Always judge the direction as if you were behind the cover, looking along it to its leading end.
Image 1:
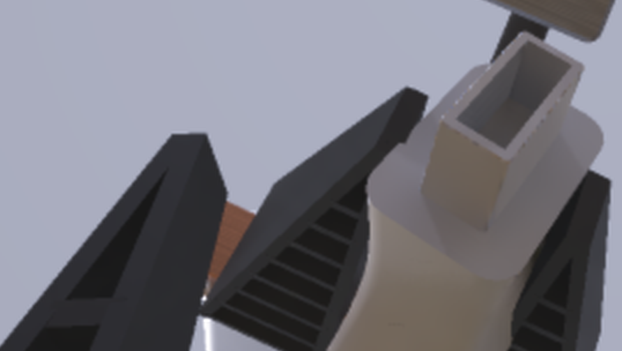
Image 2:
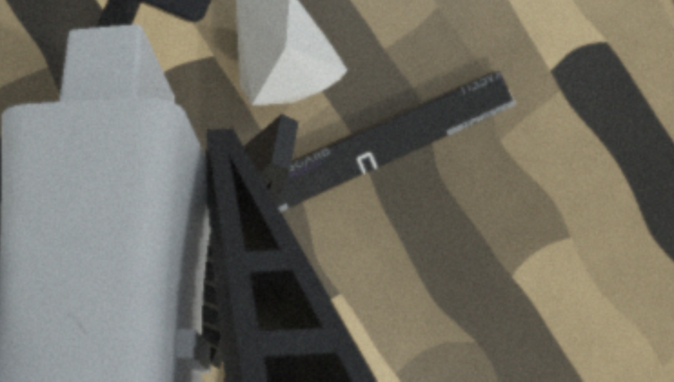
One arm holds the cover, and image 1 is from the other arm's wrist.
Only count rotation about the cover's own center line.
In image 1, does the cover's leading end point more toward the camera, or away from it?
Toward
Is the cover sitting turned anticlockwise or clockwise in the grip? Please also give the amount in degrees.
13° anticlockwise
